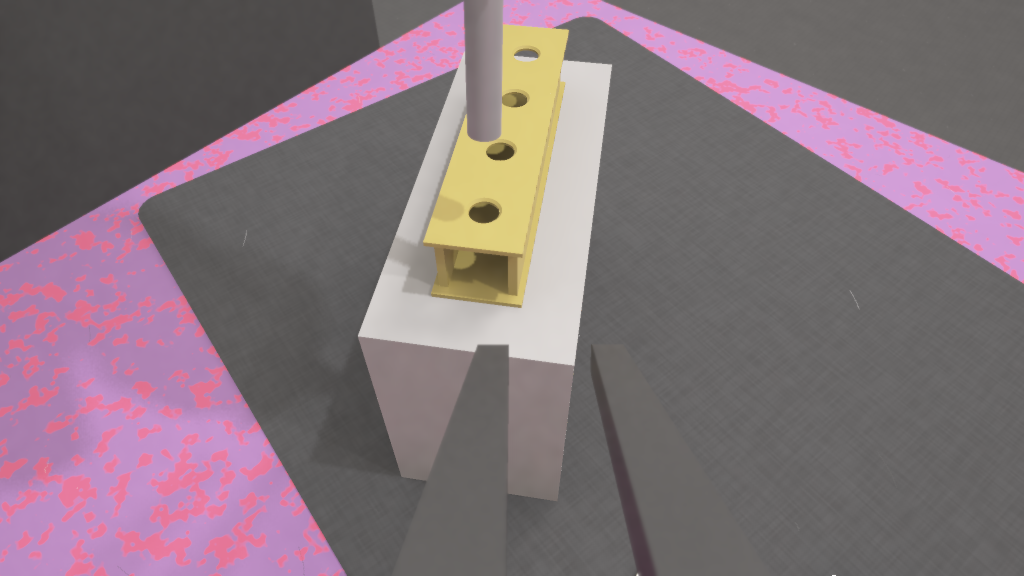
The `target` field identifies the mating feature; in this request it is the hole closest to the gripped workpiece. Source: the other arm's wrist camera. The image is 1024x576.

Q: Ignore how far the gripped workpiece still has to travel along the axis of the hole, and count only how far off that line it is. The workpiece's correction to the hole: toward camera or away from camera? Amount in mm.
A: Away from camera, 3.0 mm.
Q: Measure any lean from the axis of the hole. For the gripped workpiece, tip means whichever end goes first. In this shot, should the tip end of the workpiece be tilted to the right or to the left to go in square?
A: It should be tilted to the right.
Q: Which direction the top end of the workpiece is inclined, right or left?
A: It is inclined to the right.
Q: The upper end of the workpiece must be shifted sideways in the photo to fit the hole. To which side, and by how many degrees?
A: Left, 2°
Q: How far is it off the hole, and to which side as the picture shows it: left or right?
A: 1.2 mm to the right
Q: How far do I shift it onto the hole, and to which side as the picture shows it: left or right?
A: 1.2 mm to the left
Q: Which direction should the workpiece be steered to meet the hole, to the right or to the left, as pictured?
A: It should be steered to the left.
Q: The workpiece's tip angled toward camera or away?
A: toward
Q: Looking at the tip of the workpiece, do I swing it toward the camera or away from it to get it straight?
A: Away
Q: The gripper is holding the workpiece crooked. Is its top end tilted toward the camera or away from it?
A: away
